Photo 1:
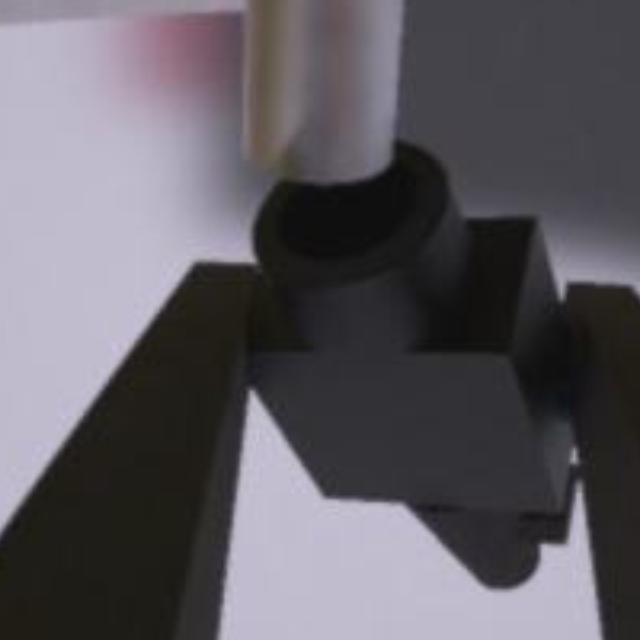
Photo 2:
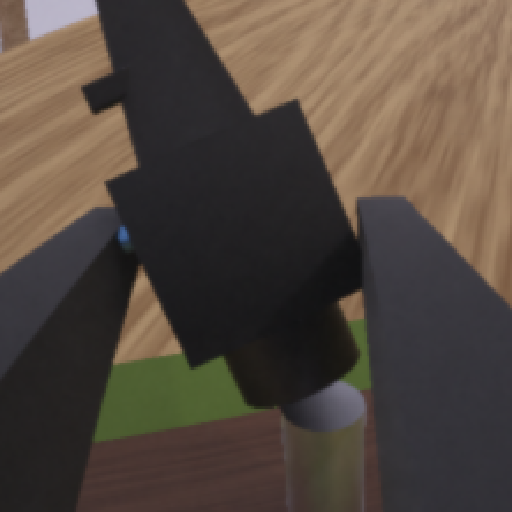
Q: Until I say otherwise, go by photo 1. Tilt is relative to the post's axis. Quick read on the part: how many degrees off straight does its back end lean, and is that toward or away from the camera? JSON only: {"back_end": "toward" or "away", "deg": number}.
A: {"back_end": "away", "deg": 16}

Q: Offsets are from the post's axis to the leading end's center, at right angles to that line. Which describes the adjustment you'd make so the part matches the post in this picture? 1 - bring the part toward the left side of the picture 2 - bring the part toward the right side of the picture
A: 1

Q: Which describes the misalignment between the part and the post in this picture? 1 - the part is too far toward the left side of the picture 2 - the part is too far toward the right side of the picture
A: 2

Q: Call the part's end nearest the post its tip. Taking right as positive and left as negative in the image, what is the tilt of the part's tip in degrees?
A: -21°

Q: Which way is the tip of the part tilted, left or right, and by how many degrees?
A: Left, 21 degrees

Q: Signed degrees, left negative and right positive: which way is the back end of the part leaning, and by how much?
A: +21°
